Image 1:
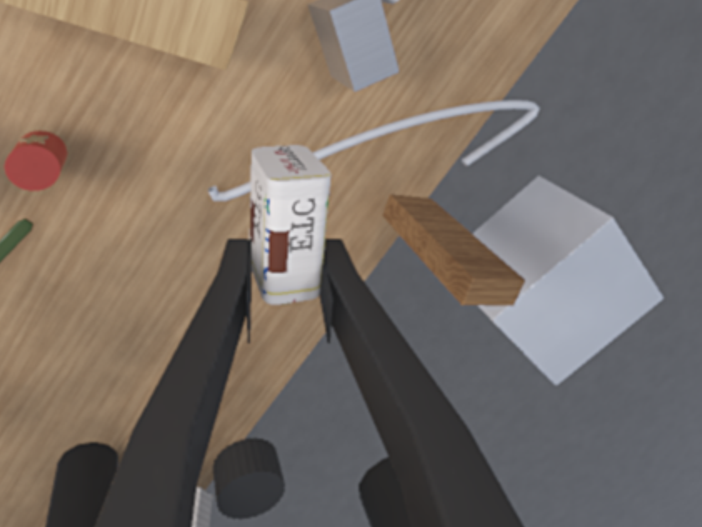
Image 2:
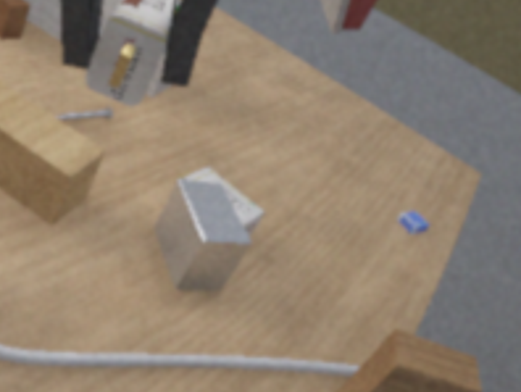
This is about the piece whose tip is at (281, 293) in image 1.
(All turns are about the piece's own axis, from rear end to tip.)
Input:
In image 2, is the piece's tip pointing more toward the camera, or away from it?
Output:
Toward

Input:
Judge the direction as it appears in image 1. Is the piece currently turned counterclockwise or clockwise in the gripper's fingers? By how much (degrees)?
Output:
Counterclockwise, 14 degrees

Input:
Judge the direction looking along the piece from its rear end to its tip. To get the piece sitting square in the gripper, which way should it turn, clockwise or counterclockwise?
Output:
Clockwise
